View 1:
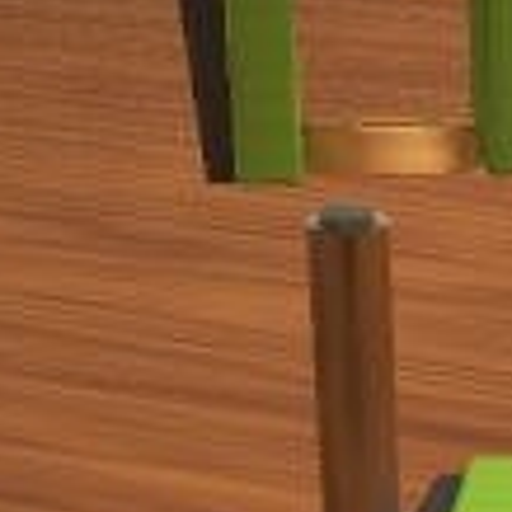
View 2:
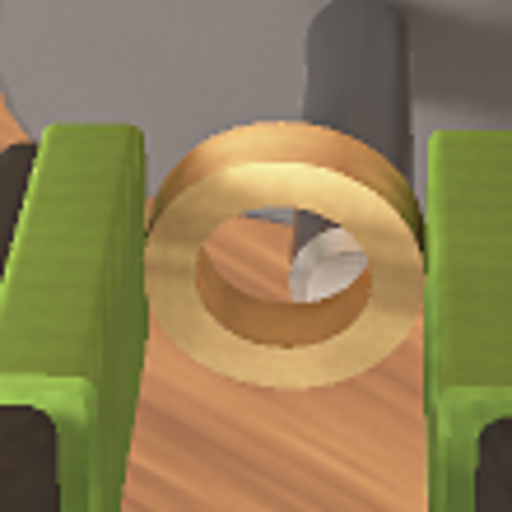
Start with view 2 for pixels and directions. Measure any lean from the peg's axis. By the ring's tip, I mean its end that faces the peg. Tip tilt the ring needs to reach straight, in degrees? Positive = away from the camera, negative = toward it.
+9°

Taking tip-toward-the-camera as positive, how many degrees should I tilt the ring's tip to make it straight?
-9 degrees

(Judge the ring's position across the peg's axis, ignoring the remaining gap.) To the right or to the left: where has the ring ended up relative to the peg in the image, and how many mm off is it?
To the left, 4.1 mm

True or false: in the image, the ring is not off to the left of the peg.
False

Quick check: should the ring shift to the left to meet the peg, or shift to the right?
It should shift to the right.

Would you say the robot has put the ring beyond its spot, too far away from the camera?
No

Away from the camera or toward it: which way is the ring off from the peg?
toward

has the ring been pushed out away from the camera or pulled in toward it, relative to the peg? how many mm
pulled in toward the camera, 6.7 mm
